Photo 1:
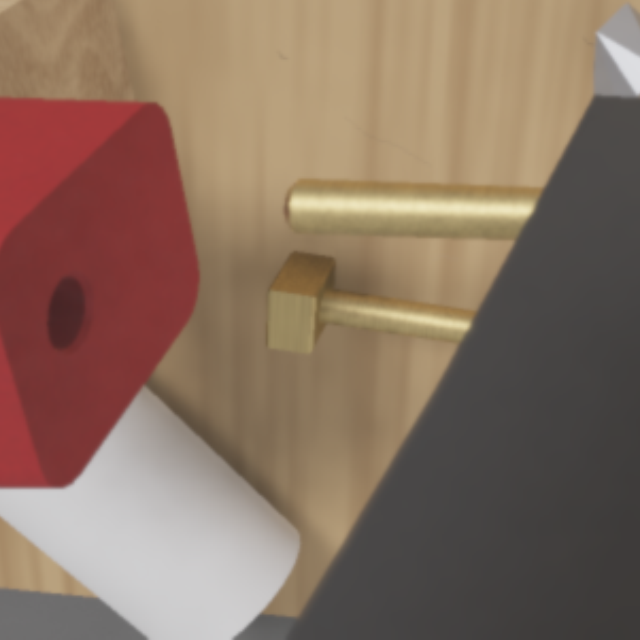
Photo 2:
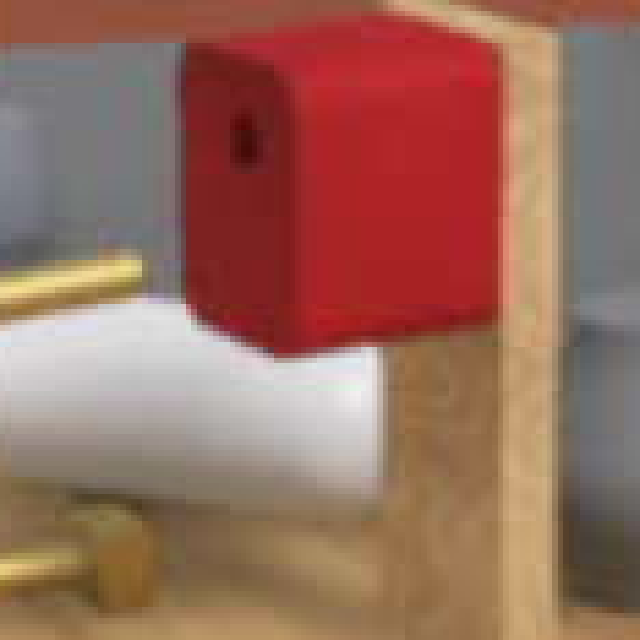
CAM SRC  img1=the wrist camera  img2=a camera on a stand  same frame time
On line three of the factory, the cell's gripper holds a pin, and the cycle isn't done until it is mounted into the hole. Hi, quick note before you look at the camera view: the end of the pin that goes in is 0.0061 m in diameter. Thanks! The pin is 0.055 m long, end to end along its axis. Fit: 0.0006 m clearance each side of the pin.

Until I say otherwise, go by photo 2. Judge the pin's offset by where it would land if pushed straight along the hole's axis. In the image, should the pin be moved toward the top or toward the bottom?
Top

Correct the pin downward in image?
No

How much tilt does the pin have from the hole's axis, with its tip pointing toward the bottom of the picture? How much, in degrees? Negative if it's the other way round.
-1

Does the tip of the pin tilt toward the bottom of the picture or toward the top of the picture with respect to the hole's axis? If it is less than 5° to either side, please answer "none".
none

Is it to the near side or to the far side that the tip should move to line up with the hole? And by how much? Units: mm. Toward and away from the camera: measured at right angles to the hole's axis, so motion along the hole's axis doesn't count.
far side, 2 mm

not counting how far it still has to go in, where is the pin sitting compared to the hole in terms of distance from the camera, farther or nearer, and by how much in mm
nearer, 2 mm

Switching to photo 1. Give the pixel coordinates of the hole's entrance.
(71, 313)

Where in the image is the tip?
(290, 205)

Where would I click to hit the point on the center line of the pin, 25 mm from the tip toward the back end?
(522, 213)

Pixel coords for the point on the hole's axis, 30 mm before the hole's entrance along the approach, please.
(376, 319)

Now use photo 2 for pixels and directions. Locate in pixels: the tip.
(138, 273)

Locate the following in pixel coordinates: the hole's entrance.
(242, 140)

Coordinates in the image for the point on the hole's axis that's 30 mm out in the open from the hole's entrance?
(24, 173)

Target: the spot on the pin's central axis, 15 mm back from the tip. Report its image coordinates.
(26, 294)

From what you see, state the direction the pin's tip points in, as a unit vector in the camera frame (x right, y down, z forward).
[0.90, -0.21, 0.38]

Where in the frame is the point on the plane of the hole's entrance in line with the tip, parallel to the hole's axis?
(266, 252)

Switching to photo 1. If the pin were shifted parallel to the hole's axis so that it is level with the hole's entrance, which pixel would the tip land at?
(122, 201)
